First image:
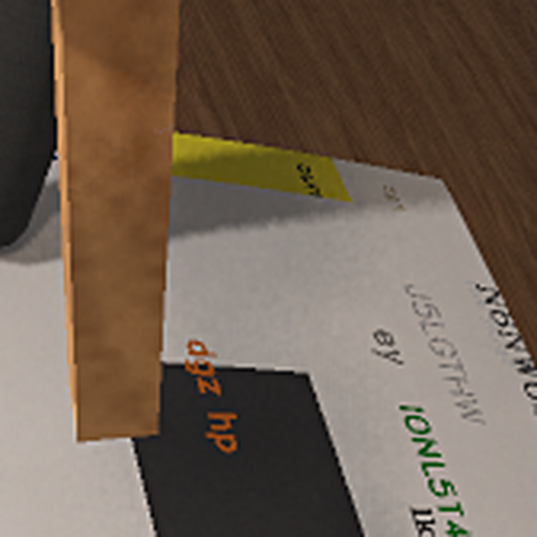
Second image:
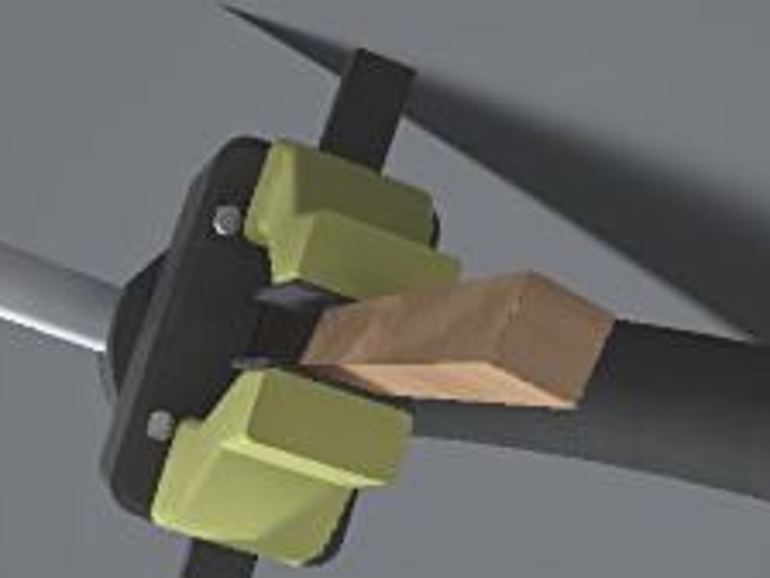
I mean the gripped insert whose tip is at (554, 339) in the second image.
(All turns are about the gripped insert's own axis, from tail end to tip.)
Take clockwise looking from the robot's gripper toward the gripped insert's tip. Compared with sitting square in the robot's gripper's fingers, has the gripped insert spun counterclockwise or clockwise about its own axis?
counterclockwise
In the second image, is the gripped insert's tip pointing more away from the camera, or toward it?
toward
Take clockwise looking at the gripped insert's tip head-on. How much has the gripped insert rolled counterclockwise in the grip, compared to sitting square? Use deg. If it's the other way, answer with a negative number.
-7.3
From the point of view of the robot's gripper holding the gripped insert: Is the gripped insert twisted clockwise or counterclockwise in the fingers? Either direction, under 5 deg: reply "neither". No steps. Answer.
counterclockwise
